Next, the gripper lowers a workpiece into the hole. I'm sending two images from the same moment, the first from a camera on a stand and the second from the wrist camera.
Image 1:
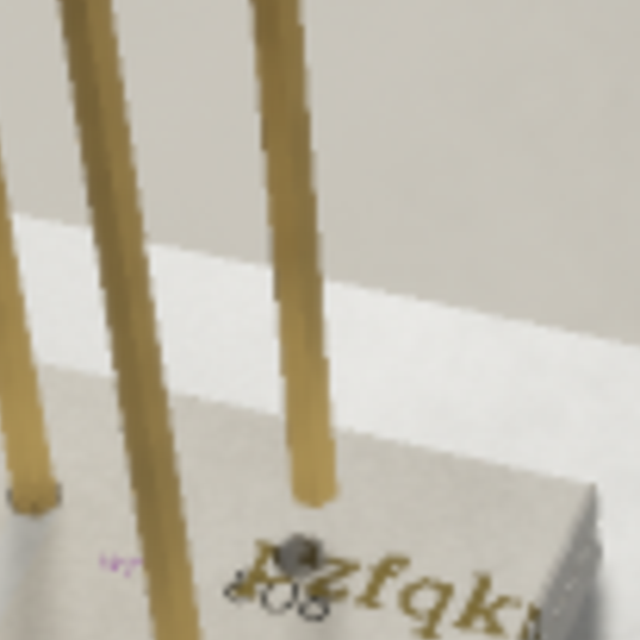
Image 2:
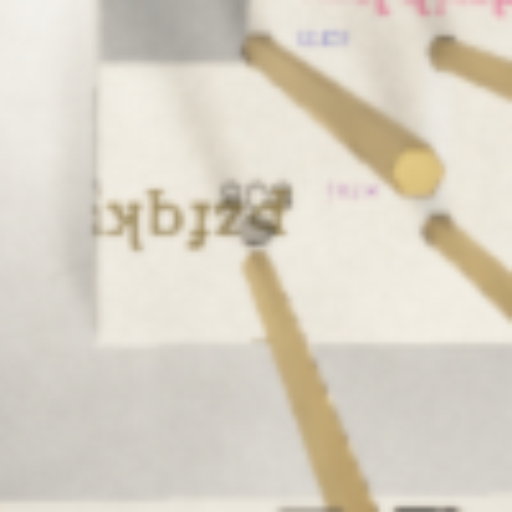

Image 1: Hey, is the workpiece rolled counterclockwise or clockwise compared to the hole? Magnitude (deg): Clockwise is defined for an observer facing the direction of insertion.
Can't tell exactly from this view: somewhere between 24 deg clockwise and 13 deg counterclockwise. I'd look again from closer, or from another side.
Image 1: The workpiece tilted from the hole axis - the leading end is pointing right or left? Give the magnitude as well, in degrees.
2 deg left
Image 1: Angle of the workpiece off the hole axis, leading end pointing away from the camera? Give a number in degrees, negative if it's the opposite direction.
-1
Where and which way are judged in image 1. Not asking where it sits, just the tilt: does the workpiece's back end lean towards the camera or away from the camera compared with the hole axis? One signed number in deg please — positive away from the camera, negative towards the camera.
1
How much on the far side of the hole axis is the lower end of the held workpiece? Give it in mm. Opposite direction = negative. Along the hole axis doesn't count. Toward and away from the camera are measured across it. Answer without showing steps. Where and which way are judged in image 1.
2.5
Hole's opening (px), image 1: (299, 556)
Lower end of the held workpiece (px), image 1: (314, 493)
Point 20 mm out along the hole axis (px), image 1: (271, 329)
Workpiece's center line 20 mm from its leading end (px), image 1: (295, 256)
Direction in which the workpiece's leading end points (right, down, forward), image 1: [0.07, 0.68, 0.73]
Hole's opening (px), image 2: (257, 231)
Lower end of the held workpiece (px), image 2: (257, 265)
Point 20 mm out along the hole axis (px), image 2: (280, 272)
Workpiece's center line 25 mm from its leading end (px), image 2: (284, 334)
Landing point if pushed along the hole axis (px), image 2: (254, 259)
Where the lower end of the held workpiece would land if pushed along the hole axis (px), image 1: (318, 524)
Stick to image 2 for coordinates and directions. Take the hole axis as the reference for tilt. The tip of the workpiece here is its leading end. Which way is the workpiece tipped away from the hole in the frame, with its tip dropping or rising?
rising
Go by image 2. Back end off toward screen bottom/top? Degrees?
Toward screen bottom, 2°
